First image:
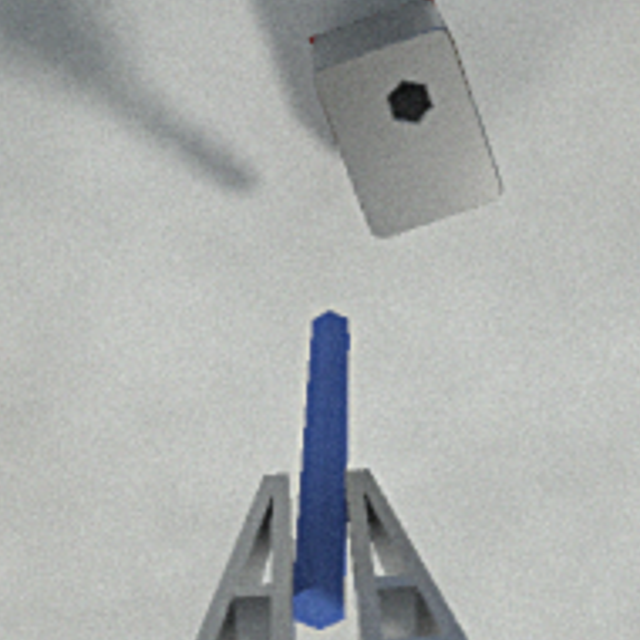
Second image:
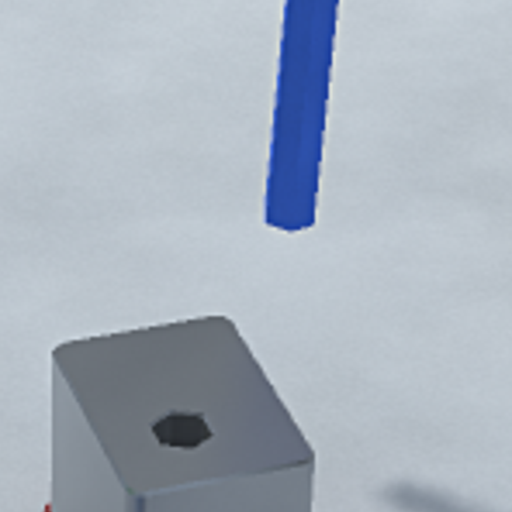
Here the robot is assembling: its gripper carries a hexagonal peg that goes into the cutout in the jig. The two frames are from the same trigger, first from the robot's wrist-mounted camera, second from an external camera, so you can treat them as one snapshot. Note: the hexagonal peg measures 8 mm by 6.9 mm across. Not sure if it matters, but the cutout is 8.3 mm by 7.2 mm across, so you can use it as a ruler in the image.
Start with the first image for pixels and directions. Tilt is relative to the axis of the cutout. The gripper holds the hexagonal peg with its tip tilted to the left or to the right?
The tip is tilted to the right.
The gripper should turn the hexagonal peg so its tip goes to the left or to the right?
So the tip goes to the left.
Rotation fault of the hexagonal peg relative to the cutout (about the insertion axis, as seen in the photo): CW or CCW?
CW
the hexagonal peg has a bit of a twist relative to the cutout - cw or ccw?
cw
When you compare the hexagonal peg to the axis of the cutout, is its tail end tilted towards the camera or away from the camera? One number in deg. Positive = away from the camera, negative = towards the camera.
+1
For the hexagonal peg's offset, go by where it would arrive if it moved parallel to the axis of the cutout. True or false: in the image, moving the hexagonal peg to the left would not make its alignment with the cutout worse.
False
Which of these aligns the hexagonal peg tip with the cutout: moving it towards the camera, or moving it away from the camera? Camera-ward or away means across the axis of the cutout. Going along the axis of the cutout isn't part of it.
Towards
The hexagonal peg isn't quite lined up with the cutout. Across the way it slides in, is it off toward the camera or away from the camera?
away
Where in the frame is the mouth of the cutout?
(409, 102)
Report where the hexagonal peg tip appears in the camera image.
(331, 328)
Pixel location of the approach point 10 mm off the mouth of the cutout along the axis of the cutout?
(414, 117)
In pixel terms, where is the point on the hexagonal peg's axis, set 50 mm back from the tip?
(324, 478)
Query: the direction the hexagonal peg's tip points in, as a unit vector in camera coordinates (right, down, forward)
[0.01, -0.38, 0.93]
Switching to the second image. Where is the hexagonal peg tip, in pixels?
(288, 217)
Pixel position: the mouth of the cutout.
(182, 428)
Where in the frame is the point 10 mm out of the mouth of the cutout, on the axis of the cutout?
(184, 368)
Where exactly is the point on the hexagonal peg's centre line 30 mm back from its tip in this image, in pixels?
(307, 35)
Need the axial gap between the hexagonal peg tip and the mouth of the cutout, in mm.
6.4 mm
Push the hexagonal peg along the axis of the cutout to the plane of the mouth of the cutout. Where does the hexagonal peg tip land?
(286, 254)
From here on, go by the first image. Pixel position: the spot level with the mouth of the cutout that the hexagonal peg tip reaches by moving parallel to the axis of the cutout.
(330, 313)
